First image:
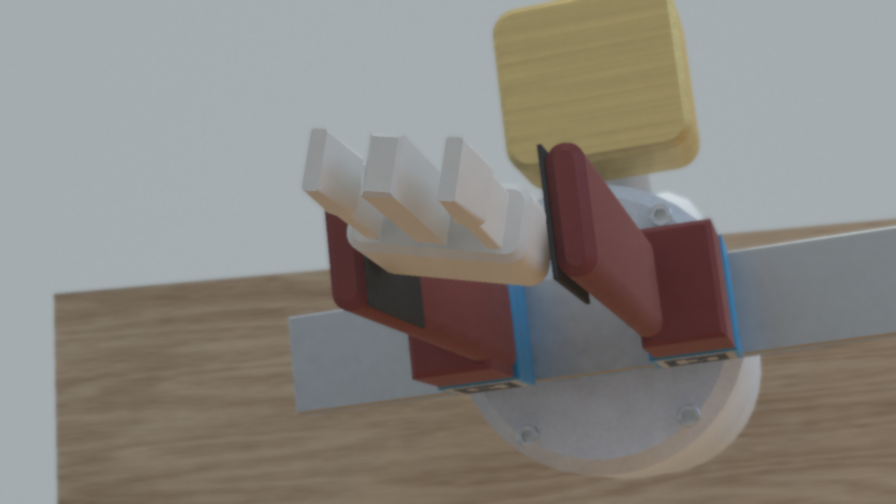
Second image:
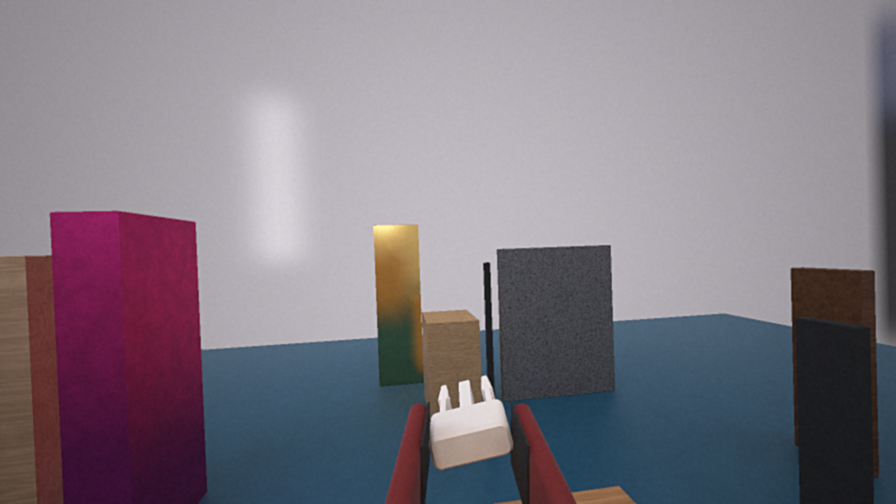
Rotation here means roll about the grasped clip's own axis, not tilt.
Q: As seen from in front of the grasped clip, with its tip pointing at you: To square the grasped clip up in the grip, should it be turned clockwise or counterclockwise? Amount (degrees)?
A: counterclockwise, 14 degrees
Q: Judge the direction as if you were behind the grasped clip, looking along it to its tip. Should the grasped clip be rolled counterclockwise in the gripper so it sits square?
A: no
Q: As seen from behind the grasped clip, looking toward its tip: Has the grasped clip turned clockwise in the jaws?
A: no
